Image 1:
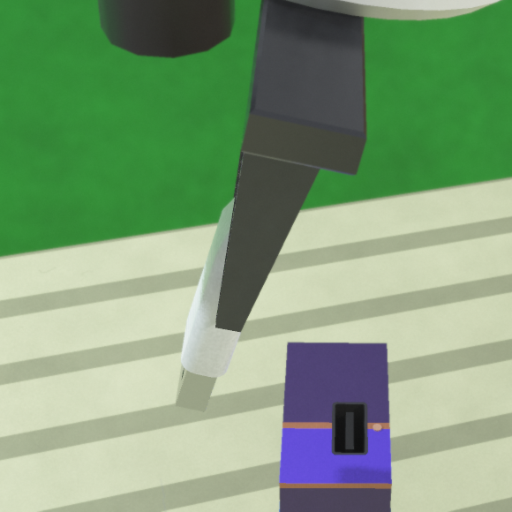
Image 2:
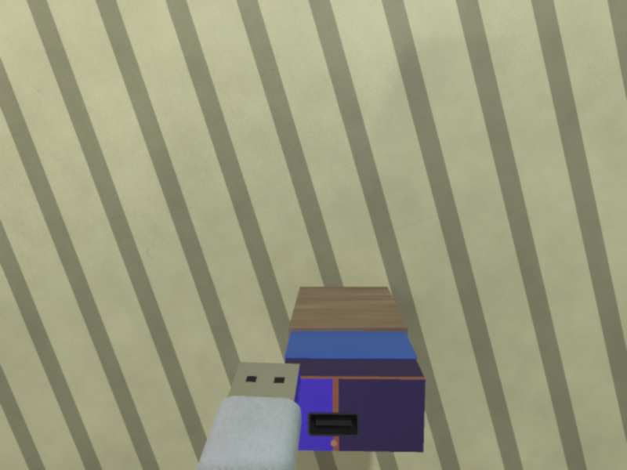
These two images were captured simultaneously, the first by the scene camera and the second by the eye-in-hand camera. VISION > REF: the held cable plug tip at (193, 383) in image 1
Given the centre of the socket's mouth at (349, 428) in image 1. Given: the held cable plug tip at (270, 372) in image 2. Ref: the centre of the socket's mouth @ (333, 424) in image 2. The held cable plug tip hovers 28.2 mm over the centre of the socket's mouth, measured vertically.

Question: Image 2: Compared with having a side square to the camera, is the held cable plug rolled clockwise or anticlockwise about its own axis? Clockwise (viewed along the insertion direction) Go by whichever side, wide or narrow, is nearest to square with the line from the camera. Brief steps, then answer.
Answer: Across its tip, its midline runs from (241, 370) to (300, 373)
Square to the camera, that would run from (241, 365) to (299, 378)
So it's rolled about 14° anticlockwise
Answer: Anticlockwise
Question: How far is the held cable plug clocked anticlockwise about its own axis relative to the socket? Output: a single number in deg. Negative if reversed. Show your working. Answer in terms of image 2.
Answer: Across its tip, its midline runs from (241, 370) to (300, 373)
Matched to the socket, that would run from (241, 371) to (300, 372)
So it's rolled about 0°
Answer: 0
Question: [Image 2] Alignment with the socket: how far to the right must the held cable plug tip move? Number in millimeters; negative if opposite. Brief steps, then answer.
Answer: Tip at (270, 372), socket at (333, 424)
Gap along the axis ≈ 28.2 mm
Pushed straight in, it lands at (284, 326)
Its miss has a component of 59.3 px to the left
Scale that way ≈ 3.29 px/mm
Offset = 59.3 / 3.29 = 18.0 mm
Answer: 18.0
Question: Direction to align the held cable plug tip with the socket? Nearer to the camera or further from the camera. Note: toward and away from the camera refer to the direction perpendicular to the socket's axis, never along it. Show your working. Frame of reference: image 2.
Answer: Image 2: tip at (270, 372), socket at (333, 424)
Image 1: tip at (193, 383), socket at (349, 428)
Let g be the gap along the axis, d the offset away from image 2's camera, and s the offset to the right in image 2
s ≈ -18.0 mm
In image 2 it looks -10.8 mm out along the axis: 0.55 g + 0.83 d + 0.1 s = -10.8
In image 1 it looks 8.2 mm out along the axis: 0.68 g - 0.07 d + 0.73 s = 8.2
Solving: g = 28.3 mm, d = -29.6 mm
Answer: Further
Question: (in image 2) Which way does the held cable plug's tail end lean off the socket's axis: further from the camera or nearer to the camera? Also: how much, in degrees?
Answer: 17 deg further
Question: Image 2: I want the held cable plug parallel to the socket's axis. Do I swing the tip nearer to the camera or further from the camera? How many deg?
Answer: 17 deg further
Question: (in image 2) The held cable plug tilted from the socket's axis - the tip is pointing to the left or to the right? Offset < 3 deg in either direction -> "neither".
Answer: neither
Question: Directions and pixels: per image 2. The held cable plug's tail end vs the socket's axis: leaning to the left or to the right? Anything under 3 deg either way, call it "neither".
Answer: neither
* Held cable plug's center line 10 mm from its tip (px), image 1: (204, 350)
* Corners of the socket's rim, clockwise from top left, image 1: (335, 404), (364, 404), (365, 452), (334, 452)
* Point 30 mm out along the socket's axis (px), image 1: (352, 329)
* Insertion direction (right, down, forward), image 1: [-0.04, 0.78, 0.63]
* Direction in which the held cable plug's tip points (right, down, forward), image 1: [-0.32, 0.72, 0.62]
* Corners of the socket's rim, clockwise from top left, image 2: (309, 414), (357, 414), (357, 434), (310, 434)
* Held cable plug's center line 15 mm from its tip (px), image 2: (257, 427)
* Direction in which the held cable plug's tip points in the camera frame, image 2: [0.08, -0.42, 0.90]
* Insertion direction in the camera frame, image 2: [0.04, -0.15, 0.99]
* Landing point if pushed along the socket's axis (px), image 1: (201, 477)
